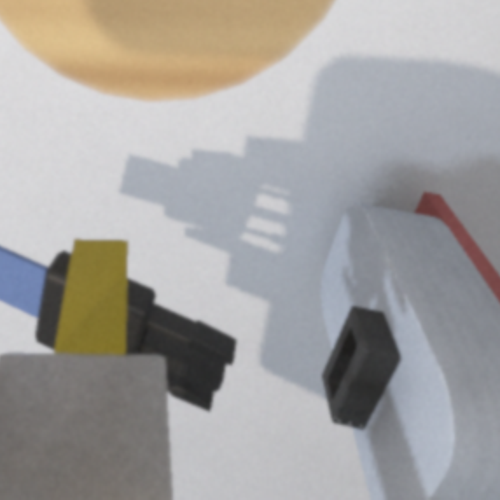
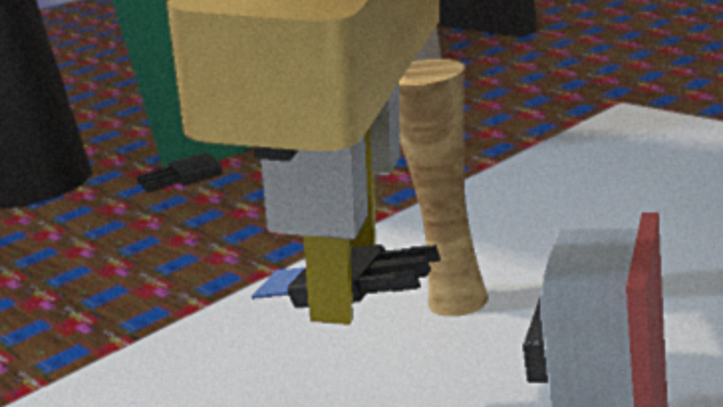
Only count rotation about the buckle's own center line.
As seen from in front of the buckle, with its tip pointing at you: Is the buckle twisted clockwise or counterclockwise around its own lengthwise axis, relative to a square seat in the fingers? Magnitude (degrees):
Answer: Clockwise, 1°
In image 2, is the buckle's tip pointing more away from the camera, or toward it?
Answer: Toward
